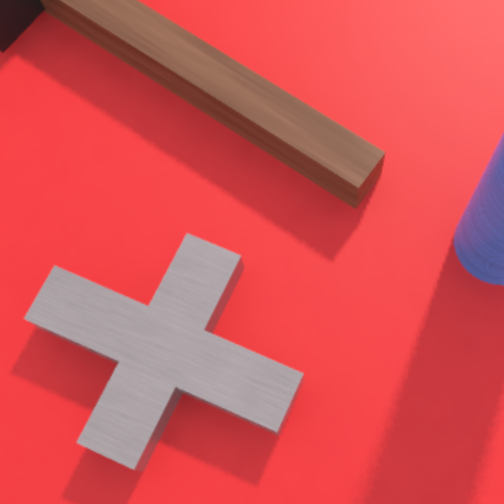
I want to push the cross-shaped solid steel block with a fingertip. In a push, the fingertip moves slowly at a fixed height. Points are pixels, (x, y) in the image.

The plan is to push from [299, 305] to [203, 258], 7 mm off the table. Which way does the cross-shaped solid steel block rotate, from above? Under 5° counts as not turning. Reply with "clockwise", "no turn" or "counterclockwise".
counterclockwise
